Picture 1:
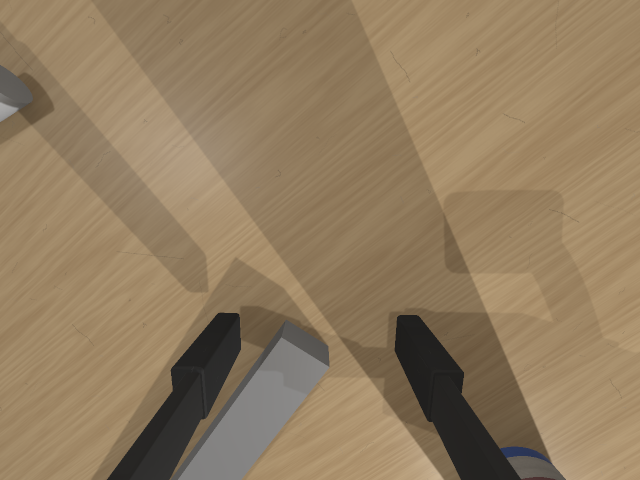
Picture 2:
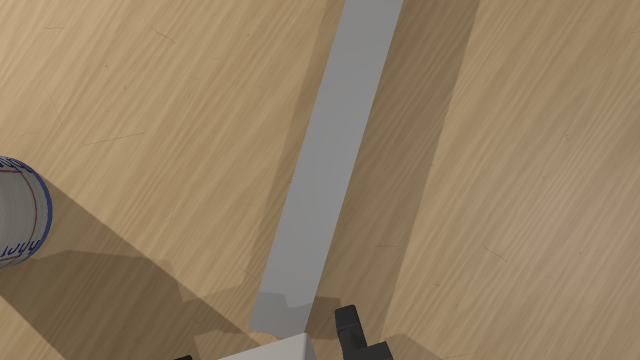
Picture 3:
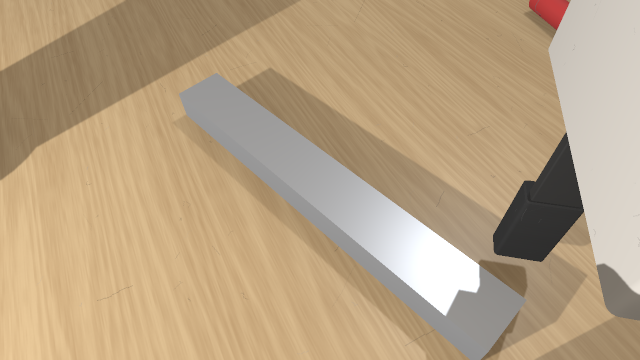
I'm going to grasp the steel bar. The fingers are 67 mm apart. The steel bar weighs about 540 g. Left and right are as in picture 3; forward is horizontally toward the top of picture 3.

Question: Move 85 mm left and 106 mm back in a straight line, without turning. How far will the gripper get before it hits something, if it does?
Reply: About 12 mm
